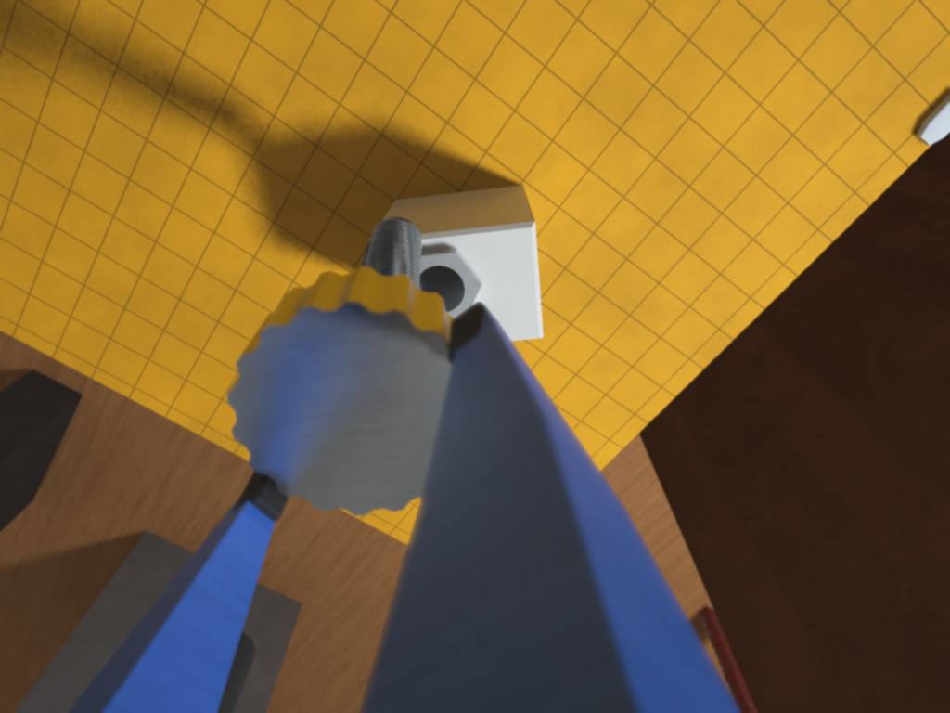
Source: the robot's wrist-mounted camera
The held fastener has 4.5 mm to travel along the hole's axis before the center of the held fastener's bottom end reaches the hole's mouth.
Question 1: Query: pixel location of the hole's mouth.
(439, 289)
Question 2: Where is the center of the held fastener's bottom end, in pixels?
(397, 240)
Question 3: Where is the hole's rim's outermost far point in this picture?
(432, 311)
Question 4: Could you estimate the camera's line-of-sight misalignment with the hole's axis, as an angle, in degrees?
20
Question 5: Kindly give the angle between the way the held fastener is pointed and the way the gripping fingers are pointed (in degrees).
3
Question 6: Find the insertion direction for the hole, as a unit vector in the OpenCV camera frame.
[0.01, -0.45, 0.89]
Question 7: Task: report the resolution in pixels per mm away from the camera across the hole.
2.3
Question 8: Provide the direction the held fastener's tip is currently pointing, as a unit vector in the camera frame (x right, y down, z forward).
[-0.06, -0.44, 0.89]
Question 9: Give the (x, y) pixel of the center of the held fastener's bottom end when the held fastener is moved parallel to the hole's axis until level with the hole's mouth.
(398, 237)
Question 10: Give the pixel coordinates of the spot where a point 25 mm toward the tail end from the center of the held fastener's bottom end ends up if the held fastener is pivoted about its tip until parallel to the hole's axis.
(387, 259)
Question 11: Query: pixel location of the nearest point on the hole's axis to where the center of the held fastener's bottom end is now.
(439, 293)
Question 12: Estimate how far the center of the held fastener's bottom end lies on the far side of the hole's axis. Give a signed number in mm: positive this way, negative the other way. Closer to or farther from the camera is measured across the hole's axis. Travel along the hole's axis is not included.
-15.2
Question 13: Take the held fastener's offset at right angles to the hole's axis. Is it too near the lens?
Yes
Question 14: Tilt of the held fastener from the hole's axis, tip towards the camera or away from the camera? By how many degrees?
2 degrees away
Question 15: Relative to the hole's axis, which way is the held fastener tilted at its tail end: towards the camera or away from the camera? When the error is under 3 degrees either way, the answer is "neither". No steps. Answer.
neither
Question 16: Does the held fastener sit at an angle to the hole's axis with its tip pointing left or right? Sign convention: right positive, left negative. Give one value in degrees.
-4
